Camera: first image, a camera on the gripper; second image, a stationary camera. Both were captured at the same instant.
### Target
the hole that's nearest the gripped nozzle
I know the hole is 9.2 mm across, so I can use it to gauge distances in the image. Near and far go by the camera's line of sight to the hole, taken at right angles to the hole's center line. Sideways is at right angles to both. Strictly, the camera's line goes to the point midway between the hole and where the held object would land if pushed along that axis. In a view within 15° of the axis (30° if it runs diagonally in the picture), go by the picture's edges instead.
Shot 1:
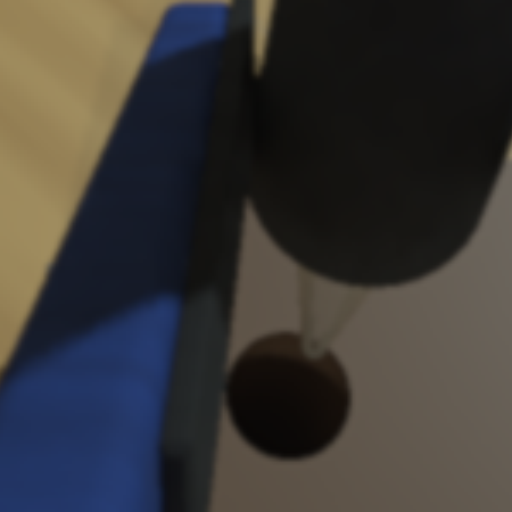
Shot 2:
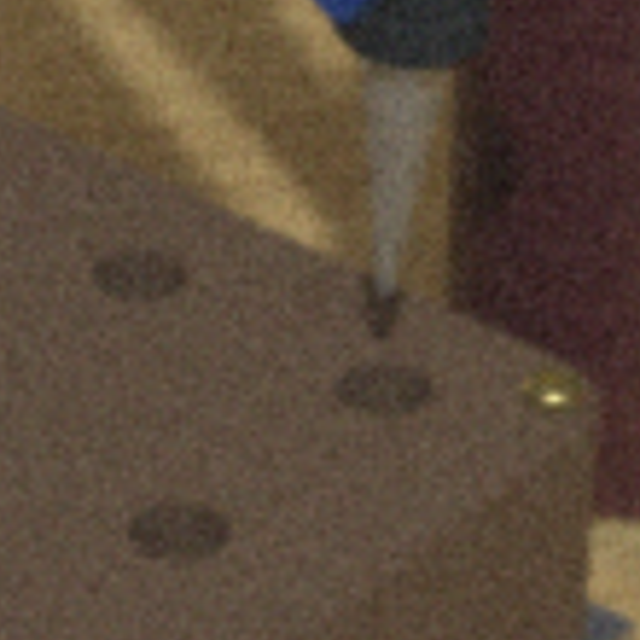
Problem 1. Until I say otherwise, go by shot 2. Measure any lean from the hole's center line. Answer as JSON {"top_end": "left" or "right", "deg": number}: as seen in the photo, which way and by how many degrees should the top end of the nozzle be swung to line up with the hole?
{"top_end": "left", "deg": 4}

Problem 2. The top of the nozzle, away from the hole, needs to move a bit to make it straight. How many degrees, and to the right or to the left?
4° to the left

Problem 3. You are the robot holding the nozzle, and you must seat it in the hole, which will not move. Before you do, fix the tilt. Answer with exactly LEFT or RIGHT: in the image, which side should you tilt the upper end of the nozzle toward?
LEFT
